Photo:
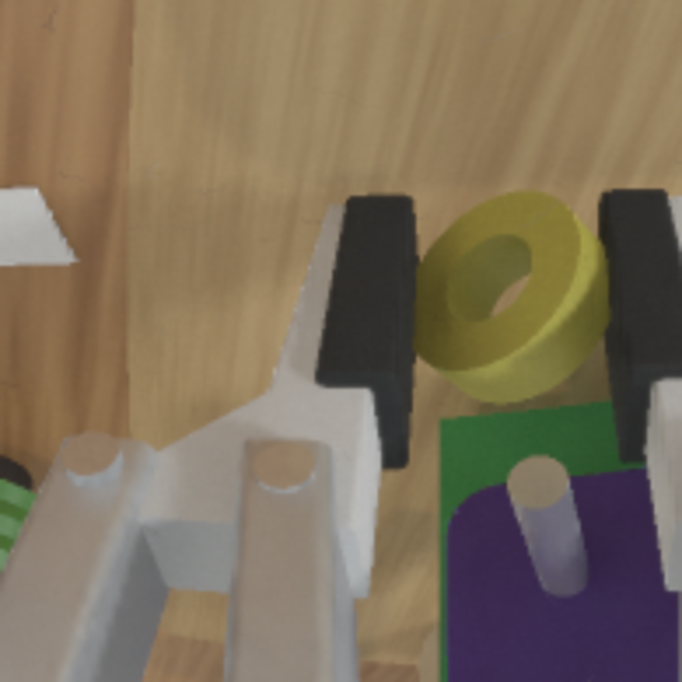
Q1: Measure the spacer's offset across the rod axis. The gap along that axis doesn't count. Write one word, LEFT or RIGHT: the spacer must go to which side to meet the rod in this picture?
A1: LEFT
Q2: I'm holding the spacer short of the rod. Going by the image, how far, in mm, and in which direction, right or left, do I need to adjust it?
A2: 4 mm, left
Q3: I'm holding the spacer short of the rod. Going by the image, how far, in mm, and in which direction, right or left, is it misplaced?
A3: 4 mm, right
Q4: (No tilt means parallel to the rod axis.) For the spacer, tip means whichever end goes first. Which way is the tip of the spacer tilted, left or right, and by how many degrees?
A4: Right, 24 degrees
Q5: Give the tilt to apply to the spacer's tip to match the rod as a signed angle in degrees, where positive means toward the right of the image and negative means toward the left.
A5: -24°
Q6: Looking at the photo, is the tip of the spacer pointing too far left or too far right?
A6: It's pointing too far right.
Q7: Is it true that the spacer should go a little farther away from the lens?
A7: No
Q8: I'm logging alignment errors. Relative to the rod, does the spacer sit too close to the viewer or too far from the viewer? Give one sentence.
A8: It sits too far from the viewer.
